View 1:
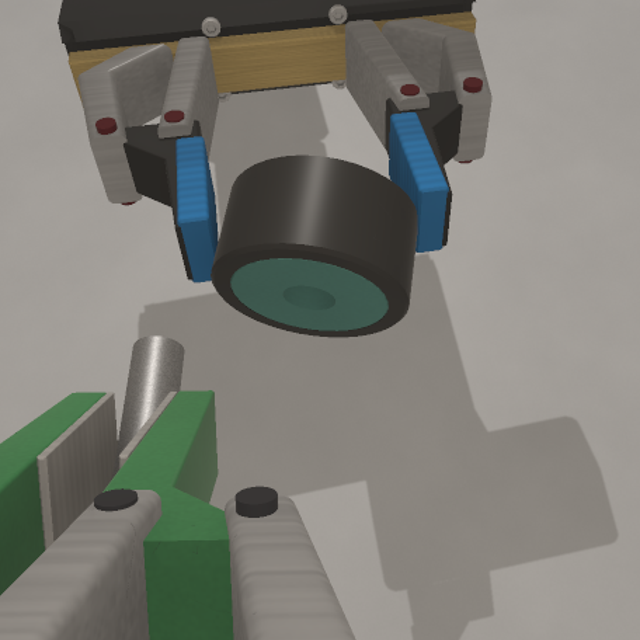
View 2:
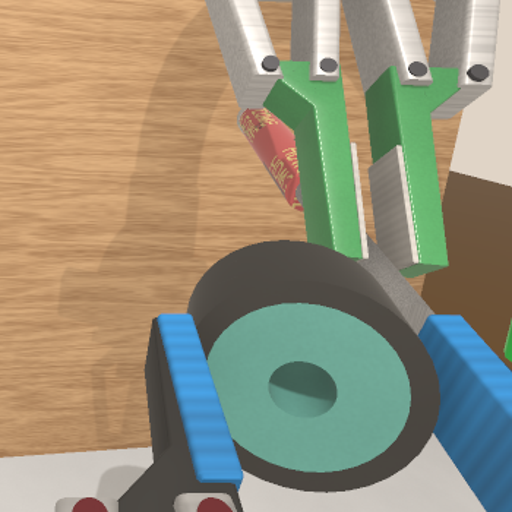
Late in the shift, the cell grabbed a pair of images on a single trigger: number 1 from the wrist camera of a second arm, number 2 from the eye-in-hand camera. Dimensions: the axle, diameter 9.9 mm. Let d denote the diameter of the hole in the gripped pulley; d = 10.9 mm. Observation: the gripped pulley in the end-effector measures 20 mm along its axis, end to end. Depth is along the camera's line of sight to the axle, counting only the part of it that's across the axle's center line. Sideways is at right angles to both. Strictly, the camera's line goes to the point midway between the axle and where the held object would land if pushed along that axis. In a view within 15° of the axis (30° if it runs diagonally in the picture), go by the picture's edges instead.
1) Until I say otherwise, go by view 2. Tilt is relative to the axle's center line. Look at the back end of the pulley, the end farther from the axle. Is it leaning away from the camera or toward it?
Toward it
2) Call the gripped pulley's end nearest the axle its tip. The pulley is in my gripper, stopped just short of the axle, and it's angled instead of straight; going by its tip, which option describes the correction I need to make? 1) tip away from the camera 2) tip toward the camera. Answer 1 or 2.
2
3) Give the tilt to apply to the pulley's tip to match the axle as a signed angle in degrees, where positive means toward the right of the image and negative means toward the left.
-2°
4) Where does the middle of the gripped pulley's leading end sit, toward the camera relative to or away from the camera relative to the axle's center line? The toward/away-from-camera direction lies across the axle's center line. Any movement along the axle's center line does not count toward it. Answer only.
toward
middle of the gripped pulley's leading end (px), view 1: [309, 298]
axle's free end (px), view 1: [158, 349]
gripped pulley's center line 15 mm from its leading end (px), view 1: [320, 235]
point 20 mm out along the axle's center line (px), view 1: [169, 269]
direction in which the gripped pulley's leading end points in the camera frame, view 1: [-0.14, 0.89, -0.43]
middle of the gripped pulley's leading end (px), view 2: [286, 330]
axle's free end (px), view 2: [411, 323]
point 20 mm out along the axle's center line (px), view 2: [466, 394]
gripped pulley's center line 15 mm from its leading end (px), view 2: [297, 372]
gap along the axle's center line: 9.6 mm
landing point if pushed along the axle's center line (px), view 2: [273, 301]
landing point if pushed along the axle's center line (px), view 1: [309, 338]
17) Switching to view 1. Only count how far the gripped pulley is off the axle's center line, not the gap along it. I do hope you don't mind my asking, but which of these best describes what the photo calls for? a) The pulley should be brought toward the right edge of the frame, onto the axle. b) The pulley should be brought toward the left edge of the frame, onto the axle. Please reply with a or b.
b
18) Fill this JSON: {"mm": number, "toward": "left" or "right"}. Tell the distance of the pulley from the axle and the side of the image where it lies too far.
{"mm": 29.0, "toward": "right"}
